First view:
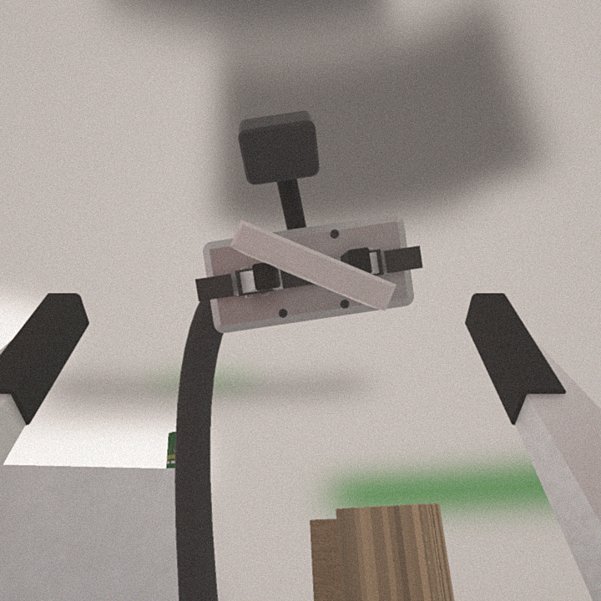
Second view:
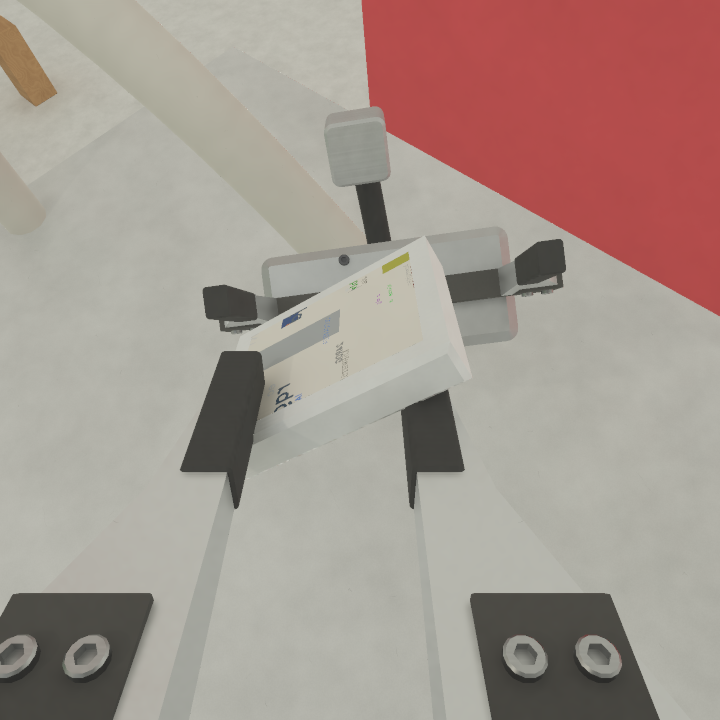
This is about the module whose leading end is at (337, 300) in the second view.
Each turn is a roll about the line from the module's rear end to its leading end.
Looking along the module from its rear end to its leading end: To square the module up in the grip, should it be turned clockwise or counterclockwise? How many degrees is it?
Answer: Clockwise, 31 deg
